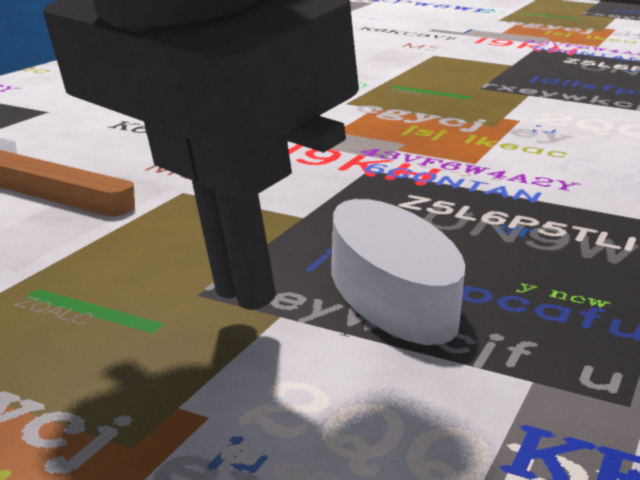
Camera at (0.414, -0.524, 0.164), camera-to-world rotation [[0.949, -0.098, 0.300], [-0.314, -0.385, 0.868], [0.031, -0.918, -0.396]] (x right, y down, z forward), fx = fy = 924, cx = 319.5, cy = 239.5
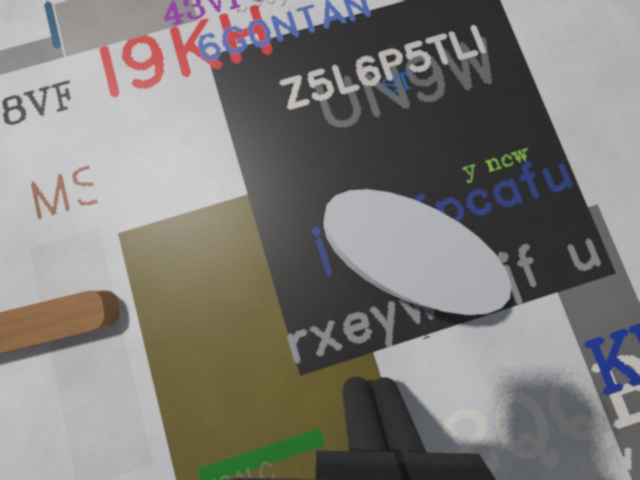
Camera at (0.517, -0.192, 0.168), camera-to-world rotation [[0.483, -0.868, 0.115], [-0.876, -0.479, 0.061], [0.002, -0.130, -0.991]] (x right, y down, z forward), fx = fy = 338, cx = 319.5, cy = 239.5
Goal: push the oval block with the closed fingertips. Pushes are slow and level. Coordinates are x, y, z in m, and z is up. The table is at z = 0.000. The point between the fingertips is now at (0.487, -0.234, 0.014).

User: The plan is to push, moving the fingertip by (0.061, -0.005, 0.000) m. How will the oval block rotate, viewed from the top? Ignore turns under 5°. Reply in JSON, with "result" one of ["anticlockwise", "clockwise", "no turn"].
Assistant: {"result": "anticlockwise"}

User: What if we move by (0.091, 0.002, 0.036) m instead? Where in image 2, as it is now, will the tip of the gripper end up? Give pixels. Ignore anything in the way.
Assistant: (498, 187)
